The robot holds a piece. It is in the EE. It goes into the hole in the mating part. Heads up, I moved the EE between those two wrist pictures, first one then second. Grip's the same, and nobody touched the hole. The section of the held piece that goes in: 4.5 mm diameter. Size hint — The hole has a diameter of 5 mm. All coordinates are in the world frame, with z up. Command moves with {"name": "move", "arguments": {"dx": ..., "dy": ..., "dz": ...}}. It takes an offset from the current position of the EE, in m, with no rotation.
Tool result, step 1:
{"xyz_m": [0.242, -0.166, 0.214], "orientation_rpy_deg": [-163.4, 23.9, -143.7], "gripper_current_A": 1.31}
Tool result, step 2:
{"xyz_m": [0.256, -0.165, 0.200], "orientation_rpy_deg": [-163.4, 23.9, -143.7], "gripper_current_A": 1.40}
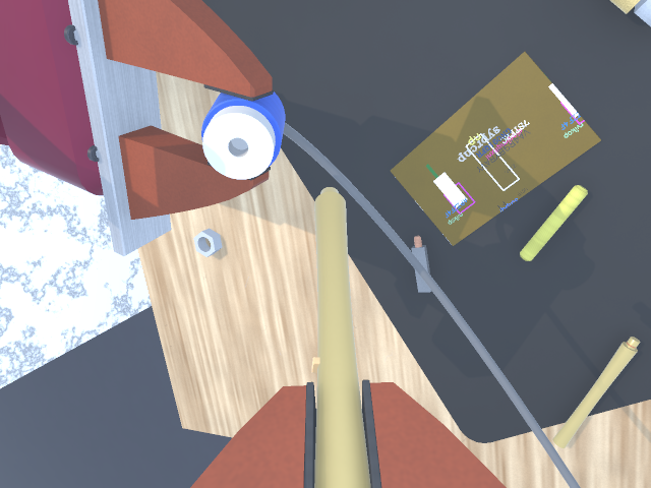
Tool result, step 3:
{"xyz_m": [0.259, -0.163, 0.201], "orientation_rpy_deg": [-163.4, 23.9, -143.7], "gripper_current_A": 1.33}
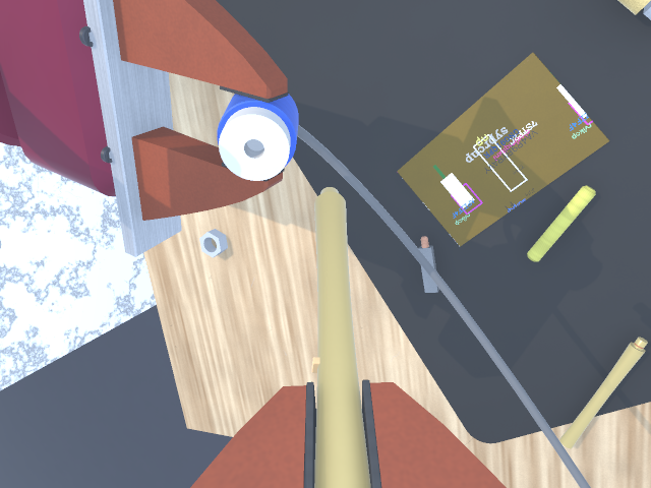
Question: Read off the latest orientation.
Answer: [-163.4, 23.9, -143.7]
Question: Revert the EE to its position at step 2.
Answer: {"name": "move", "arguments": {"dx": -0.003, "dy": -0.002, "dz": -0.001}}
